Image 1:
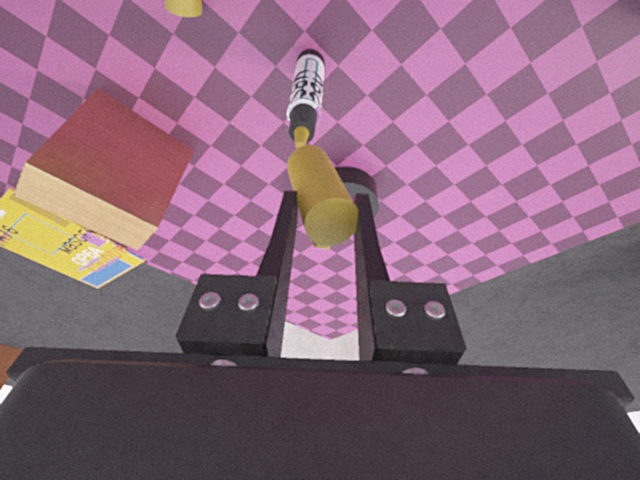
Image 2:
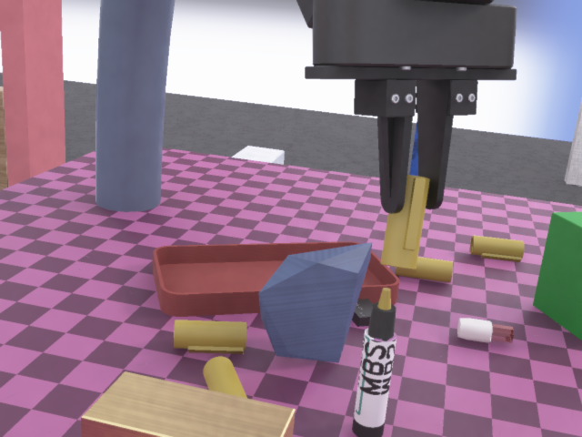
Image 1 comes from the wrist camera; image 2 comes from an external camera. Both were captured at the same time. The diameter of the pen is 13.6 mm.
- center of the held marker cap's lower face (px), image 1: [308, 165]
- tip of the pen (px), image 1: [299, 145]
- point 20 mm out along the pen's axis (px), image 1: [296, 174]
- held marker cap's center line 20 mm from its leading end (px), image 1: [316, 186]
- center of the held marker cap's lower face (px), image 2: [398, 266]
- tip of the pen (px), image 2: [386, 289]
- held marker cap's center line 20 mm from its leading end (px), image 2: [404, 227]
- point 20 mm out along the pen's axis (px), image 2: [391, 253]
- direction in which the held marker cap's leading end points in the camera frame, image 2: [-0.15, 0.99, -0.01]
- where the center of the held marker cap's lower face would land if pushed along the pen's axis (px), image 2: [395, 289]
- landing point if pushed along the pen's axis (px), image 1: [309, 148]
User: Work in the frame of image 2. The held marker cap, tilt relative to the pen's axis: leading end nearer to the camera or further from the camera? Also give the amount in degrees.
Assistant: 20 degrees nearer
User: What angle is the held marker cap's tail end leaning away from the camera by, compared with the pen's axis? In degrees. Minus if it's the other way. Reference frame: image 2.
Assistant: +20
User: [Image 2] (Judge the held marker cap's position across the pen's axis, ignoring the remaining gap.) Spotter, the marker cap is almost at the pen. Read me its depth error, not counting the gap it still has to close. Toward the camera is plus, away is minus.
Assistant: -2 mm
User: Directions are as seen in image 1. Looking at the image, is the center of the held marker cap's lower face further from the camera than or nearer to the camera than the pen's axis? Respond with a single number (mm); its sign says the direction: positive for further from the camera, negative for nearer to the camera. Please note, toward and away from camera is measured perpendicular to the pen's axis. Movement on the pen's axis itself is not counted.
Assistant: +1
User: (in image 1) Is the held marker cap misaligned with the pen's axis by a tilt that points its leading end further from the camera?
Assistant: yes
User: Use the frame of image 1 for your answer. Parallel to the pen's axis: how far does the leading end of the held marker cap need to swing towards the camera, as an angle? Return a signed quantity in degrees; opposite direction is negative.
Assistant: +17
